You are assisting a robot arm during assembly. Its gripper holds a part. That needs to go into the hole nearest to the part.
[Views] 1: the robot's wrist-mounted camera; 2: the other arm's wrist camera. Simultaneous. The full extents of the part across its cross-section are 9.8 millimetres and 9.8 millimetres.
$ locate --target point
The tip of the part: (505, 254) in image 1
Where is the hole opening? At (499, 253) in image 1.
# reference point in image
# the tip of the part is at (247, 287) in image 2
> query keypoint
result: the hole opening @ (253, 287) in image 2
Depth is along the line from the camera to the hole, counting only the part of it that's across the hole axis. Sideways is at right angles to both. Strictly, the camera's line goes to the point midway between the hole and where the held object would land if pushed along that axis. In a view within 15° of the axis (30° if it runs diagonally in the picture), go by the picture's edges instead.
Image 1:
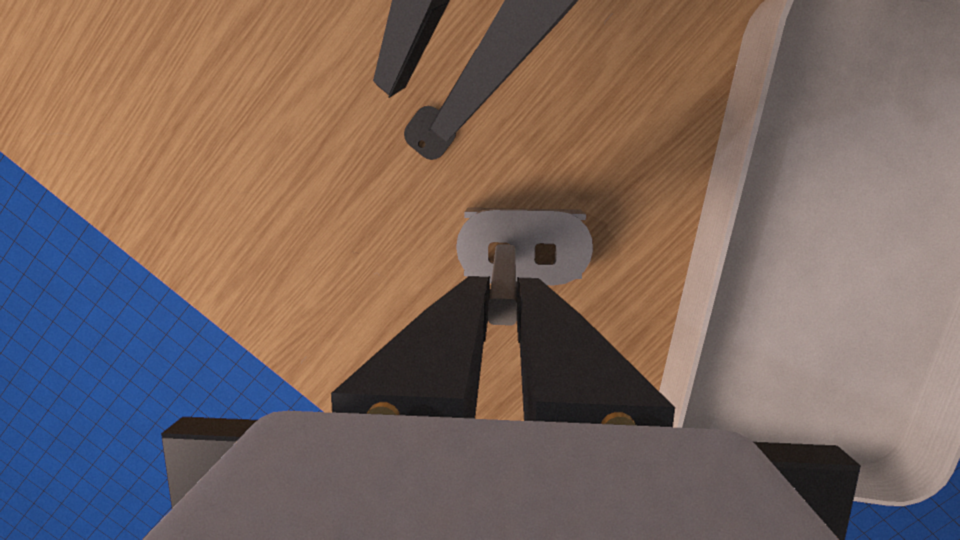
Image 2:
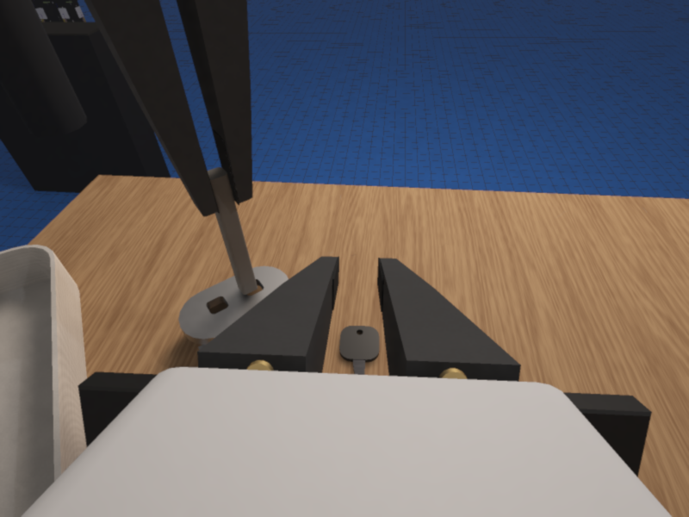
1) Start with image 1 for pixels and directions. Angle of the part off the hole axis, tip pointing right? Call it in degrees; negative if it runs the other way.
0
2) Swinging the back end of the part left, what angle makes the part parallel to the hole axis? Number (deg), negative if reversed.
0
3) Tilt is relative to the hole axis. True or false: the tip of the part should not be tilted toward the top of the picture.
True
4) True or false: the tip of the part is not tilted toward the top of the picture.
False
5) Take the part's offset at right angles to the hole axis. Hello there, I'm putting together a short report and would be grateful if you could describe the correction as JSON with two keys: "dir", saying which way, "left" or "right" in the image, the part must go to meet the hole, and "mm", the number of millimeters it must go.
{"dir": "left", "mm": 3}
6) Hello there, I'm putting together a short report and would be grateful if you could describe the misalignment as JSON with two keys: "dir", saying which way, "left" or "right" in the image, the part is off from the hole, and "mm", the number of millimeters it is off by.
{"dir": "right", "mm": 3}
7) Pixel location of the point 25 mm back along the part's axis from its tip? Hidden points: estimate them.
(504, 268)
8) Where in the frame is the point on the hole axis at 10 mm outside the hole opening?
(498, 257)
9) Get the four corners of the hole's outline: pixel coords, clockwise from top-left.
(488, 242), (510, 242), (509, 264), (487, 263)
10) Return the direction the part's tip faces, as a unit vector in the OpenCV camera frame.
[0.06, -0.29, 0.96]
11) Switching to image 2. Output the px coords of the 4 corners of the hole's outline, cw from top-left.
(240, 285), (257, 278), (265, 288), (248, 297)
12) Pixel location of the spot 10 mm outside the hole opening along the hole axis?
(250, 276)
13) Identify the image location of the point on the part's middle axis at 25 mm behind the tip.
(238, 256)
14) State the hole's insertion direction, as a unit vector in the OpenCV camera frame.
[0.03, 0.73, 0.68]
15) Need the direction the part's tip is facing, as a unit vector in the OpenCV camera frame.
[0.05, 0.75, 0.66]
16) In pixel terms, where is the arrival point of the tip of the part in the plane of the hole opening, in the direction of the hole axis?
(248, 289)
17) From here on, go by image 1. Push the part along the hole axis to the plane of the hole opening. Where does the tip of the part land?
(505, 253)
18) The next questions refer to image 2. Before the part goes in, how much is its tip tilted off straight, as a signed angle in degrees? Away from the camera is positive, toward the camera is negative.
-2°
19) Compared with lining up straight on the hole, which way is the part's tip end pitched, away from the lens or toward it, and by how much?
Toward the lens, 2°
